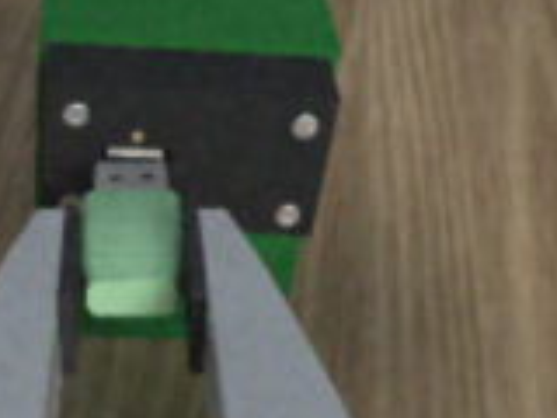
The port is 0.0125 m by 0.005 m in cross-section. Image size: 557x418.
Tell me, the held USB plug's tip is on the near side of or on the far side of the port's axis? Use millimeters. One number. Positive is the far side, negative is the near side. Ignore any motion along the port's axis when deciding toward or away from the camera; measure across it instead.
-2.1
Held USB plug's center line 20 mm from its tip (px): (131, 233)
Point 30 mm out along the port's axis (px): (137, 269)
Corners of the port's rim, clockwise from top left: (100, 146), (170, 150), (168, 173), (99, 169)
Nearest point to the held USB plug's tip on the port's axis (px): (135, 182)

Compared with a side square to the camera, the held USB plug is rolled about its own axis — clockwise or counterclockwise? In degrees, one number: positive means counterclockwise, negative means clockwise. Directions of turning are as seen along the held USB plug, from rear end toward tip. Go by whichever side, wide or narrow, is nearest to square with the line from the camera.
0

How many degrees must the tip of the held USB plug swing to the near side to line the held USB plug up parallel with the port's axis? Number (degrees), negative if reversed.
8

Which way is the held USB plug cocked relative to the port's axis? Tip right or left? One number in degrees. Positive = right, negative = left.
0
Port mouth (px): (134, 160)
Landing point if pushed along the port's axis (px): (130, 150)
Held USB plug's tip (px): (130, 173)
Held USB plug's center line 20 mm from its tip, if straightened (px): (132, 247)
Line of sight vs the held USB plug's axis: 28°
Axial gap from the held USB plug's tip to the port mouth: 6.8 mm
